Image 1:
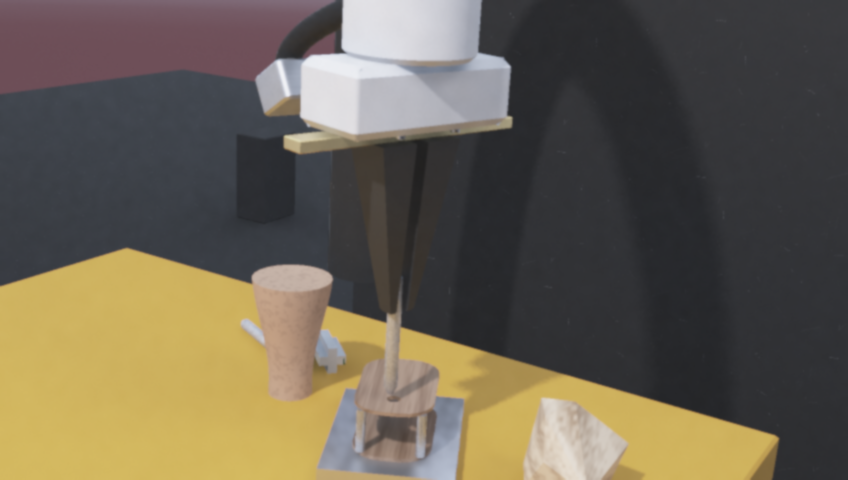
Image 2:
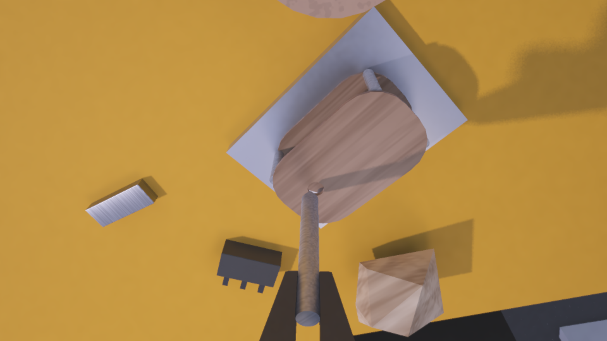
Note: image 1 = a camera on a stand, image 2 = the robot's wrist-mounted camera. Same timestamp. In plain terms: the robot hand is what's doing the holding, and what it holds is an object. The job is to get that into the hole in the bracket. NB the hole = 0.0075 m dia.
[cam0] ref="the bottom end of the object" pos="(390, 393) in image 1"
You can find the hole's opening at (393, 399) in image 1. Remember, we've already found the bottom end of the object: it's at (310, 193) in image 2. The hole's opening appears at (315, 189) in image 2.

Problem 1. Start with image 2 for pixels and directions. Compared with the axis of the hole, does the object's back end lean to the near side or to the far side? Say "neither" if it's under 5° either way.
neither
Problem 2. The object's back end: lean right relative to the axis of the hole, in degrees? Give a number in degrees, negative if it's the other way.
0
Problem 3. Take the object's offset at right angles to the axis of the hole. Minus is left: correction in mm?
2.6 mm
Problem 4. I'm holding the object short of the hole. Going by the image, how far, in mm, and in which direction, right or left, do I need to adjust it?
2.6 mm, right
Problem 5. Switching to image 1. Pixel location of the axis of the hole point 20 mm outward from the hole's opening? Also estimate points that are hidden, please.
(395, 364)
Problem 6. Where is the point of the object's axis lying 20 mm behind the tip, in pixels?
(391, 358)
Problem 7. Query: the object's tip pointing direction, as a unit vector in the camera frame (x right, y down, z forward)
[-0.05, 0.95, 0.30]
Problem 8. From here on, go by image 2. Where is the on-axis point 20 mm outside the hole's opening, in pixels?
(315, 216)
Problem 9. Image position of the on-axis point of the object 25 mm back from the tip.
(309, 230)
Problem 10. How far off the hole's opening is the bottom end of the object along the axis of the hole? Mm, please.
3.9 mm
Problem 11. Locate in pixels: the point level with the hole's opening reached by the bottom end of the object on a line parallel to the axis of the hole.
(310, 188)
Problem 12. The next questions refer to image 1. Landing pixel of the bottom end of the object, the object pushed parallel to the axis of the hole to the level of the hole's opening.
(389, 400)
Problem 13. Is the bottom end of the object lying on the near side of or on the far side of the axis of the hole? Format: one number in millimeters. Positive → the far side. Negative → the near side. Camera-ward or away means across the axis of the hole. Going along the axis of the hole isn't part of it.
-1.6
